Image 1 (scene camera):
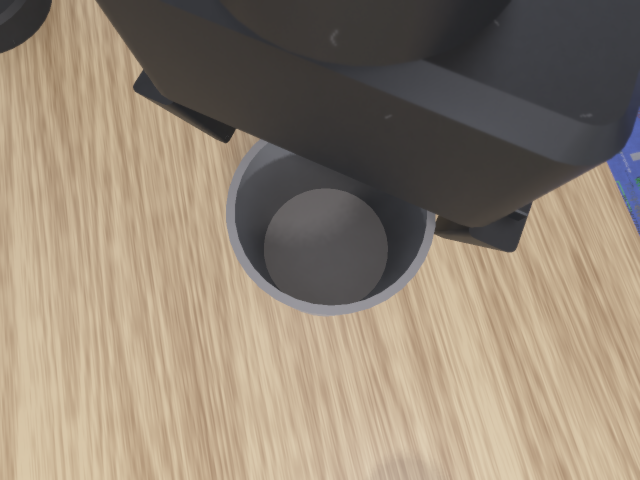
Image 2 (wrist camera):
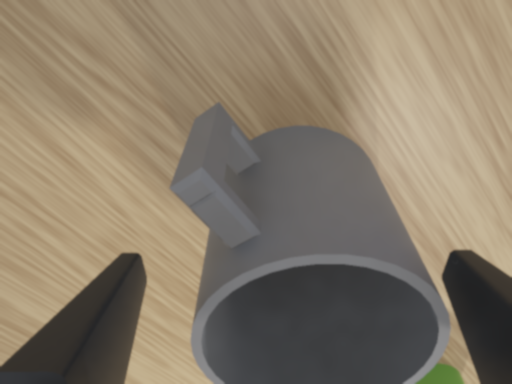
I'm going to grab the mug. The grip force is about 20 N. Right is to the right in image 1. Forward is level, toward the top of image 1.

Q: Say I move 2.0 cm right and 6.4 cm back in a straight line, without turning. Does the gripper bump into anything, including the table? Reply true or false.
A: true
